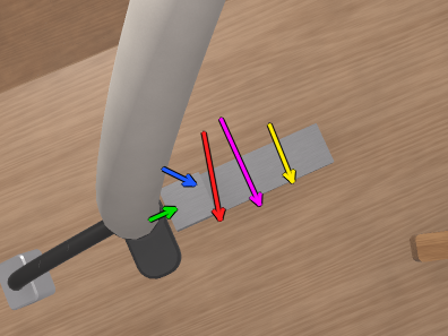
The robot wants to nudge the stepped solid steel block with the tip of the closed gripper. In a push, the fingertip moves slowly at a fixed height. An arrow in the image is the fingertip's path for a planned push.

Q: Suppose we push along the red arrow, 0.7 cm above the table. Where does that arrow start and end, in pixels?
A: From (203, 133) to (220, 219)

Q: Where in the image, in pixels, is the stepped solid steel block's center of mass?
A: (226, 186)

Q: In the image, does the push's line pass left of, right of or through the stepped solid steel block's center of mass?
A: Left of it

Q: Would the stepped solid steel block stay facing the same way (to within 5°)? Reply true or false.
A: false
